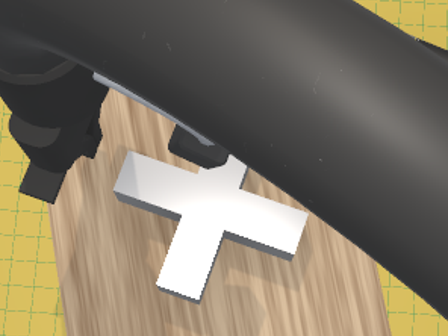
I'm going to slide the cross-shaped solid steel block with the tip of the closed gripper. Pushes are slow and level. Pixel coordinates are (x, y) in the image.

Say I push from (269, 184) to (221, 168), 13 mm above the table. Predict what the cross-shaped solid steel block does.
It slides, and turns counterclockwise by about 15° (seen from above).
